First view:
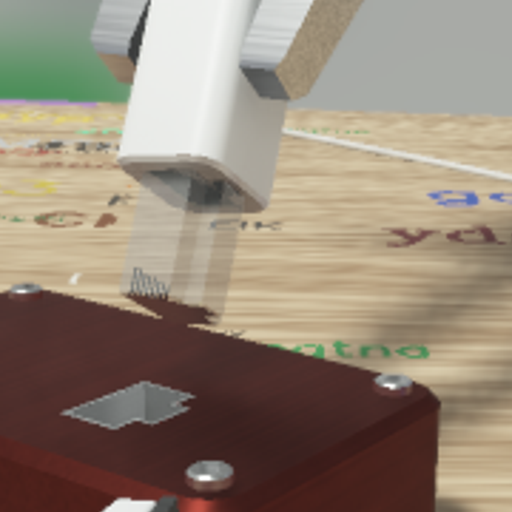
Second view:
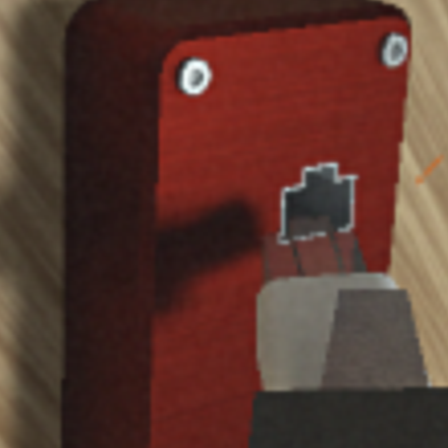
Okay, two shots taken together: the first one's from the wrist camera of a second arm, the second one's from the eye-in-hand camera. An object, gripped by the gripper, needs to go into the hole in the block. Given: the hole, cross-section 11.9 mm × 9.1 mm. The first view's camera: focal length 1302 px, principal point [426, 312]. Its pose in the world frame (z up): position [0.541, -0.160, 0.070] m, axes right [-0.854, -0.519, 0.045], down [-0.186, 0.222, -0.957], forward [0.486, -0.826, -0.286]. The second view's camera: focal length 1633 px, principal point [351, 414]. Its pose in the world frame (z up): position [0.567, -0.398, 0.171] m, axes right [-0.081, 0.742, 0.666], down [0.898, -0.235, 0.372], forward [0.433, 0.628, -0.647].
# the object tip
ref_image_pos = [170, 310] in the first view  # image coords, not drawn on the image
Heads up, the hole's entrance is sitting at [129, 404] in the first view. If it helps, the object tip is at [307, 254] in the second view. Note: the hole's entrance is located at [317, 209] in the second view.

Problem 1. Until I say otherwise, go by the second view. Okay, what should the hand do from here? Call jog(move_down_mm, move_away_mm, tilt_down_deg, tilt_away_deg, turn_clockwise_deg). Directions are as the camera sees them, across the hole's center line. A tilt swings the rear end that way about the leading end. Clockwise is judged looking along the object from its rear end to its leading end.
jog(-5.8, 6.9, -24, 23, 8)
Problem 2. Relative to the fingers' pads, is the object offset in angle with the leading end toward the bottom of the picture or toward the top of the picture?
up
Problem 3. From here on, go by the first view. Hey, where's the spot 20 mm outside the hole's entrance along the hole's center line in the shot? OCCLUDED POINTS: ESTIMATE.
[126, 227]
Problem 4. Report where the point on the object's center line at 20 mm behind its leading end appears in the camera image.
[201, 149]
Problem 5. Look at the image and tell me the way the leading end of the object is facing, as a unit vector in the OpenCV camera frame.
[-0.13, 0.95, -0.27]
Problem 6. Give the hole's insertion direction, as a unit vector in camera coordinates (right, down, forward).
[-0.05, 0.96, 0.29]
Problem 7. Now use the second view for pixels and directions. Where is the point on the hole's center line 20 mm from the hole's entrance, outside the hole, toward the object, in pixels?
[422, 256]
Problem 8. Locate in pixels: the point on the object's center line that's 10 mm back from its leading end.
[319, 298]
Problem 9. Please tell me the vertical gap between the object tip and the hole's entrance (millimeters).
8.4
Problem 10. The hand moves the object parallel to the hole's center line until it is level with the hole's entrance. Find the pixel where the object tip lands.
[265, 233]
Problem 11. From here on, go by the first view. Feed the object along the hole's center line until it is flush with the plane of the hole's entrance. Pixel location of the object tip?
[171, 379]
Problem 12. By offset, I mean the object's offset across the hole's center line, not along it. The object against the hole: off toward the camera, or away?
away
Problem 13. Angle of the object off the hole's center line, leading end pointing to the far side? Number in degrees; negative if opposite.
-31
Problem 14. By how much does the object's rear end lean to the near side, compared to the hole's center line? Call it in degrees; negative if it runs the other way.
-31
